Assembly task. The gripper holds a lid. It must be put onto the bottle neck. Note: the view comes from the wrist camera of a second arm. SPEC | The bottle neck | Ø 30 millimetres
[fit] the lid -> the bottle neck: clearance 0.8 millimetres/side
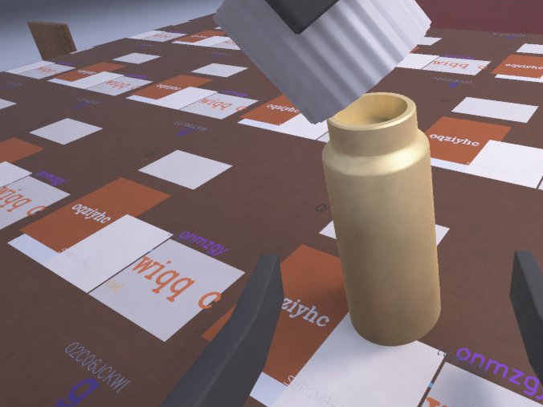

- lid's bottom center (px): (369, 70)
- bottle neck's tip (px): (370, 108)
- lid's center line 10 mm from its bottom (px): (340, 36)
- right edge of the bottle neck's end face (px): (413, 103)
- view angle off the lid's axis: 81°
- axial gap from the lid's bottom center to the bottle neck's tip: 27.1 mm
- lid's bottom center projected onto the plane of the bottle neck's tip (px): (381, 172)
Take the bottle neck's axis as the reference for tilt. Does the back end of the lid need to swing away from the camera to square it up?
No
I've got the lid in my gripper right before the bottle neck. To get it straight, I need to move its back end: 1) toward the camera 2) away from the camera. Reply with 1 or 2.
1
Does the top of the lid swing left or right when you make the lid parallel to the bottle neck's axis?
right
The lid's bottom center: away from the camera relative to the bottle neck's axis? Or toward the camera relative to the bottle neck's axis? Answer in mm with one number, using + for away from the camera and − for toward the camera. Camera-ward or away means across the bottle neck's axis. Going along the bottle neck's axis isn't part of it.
-41.5
